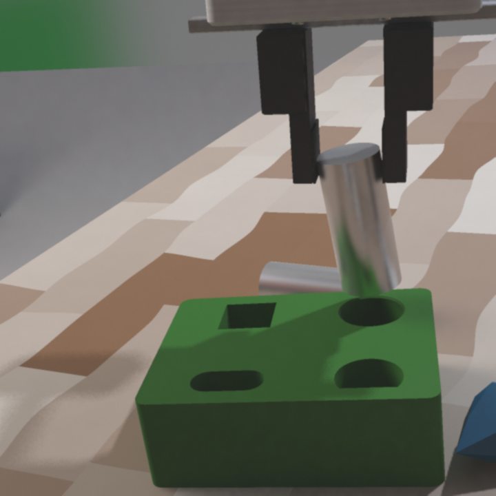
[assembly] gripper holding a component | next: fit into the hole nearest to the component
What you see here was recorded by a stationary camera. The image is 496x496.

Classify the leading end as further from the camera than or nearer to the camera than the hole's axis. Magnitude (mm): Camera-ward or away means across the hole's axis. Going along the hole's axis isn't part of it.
Further, 5.1 mm
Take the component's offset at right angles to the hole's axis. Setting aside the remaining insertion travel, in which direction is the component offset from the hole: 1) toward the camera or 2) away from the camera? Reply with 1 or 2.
2
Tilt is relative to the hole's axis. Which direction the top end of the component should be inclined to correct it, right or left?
It should be inclined to the right.
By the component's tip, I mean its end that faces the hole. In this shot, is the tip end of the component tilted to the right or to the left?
It's tilted to the right.
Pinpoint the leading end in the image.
[371, 282]
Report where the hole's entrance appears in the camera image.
[371, 310]
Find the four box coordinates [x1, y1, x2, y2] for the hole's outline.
[340, 296, 402, 325]
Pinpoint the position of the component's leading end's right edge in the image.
[401, 277]
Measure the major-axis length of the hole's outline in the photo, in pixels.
63 px
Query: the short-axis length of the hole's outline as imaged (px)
29 px
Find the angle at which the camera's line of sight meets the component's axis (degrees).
64°
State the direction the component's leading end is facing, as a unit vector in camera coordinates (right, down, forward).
[0.22, 0.90, 0.37]
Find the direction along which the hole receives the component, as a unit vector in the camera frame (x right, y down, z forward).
[0.13, 0.91, 0.39]
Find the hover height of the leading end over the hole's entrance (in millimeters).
12.1 mm
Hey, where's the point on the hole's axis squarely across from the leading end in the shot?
[369, 287]
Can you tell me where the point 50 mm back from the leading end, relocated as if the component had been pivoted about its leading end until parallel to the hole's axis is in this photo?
[363, 182]
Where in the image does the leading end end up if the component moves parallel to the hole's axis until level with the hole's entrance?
[373, 305]
